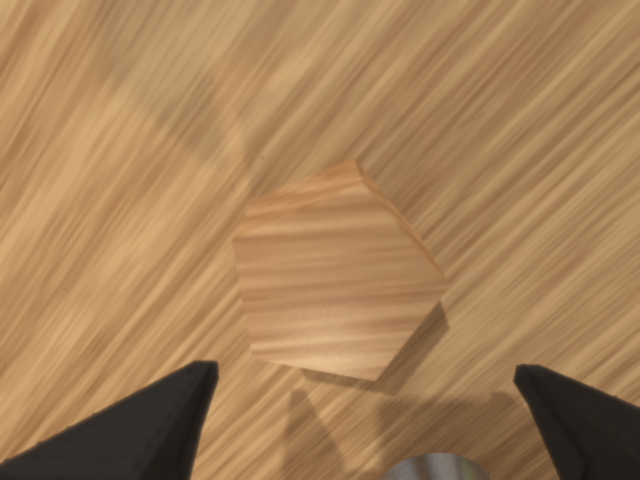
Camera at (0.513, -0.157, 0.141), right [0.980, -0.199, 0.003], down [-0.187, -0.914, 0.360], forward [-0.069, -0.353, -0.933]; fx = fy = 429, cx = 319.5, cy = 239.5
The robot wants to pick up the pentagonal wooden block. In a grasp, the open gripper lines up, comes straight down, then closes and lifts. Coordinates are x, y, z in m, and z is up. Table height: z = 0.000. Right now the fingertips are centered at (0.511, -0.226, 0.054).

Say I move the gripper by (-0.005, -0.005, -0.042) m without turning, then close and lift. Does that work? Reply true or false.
true

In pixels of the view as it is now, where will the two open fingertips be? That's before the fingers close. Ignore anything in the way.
(234, 304) and (447, 307)

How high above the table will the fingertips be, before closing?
0.013 m

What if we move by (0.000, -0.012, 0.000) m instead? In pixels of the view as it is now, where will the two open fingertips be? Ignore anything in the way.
(232, 407) and (516, 411)

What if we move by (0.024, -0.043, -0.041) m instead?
(339, 382) and (537, 384)
